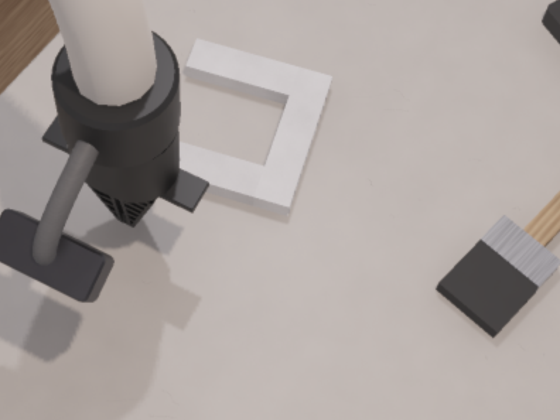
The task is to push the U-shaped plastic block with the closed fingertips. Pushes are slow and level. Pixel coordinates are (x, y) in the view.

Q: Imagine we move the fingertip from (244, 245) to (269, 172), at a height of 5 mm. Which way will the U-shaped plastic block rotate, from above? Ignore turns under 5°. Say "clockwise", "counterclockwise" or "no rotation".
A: counterclockwise
